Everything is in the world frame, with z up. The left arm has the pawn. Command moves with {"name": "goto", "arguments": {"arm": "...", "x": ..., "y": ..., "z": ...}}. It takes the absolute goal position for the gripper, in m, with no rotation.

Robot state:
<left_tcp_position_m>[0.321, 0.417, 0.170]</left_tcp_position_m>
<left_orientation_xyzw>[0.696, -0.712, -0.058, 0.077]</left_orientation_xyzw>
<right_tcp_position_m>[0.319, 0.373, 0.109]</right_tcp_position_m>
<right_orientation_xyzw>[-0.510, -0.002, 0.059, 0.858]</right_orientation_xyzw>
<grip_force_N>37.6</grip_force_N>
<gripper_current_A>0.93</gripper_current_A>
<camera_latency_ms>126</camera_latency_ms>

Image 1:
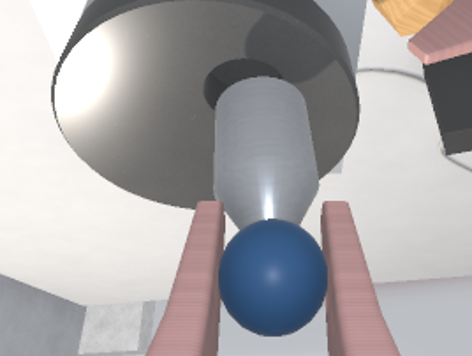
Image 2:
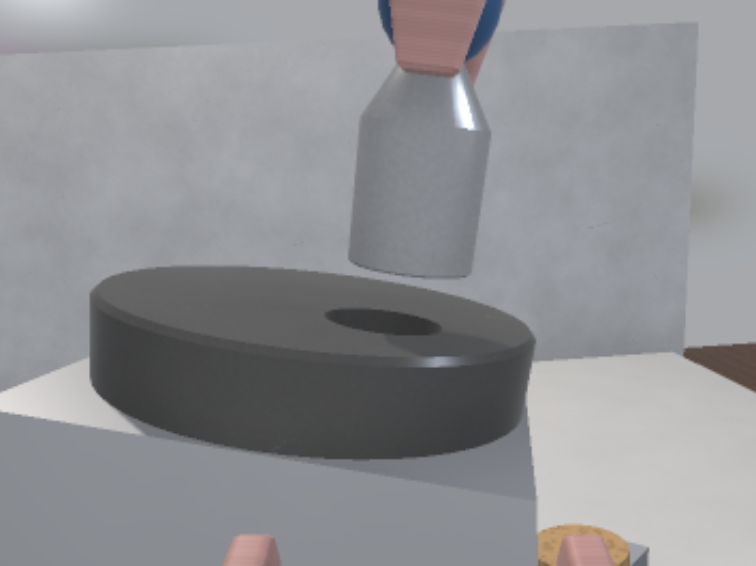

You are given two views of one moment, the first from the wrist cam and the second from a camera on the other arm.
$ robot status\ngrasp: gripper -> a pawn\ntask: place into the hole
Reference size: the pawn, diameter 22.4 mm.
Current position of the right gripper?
[0.319, 0.373, 0.109]
